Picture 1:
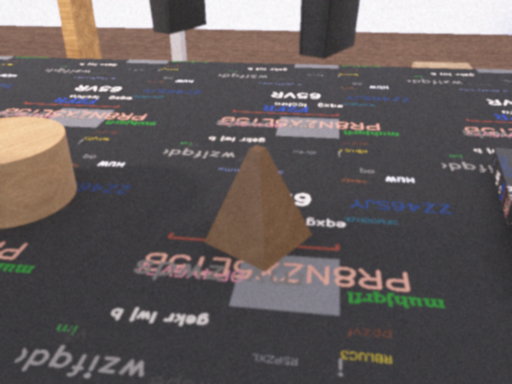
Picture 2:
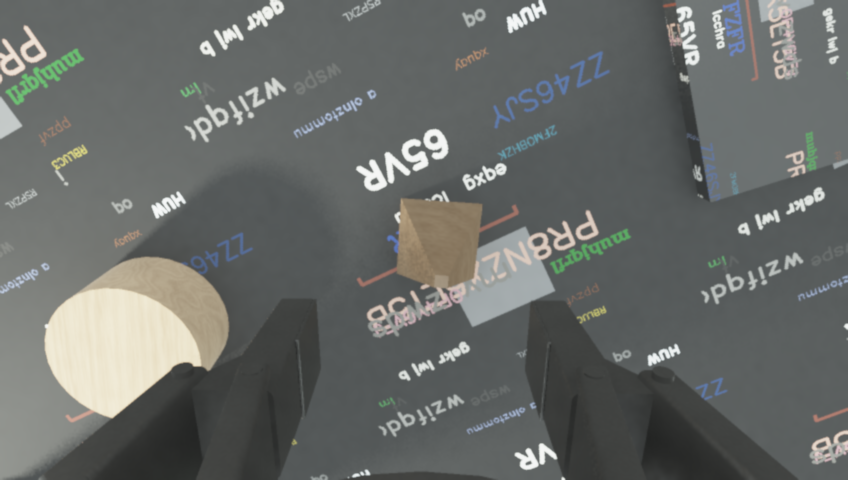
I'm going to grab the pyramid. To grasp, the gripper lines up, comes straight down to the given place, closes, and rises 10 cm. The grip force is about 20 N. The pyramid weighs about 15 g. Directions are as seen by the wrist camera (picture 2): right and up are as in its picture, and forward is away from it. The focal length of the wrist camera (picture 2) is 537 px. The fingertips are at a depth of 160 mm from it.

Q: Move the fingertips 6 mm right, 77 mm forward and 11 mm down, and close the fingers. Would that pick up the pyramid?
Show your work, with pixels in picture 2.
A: Open fingertips: (367, 327) and (508, 329)
Their height above the table: 23 mm
Way in: clear.
Between the pads: nothing. They close 10 mm to the side of it.
Answer: No.
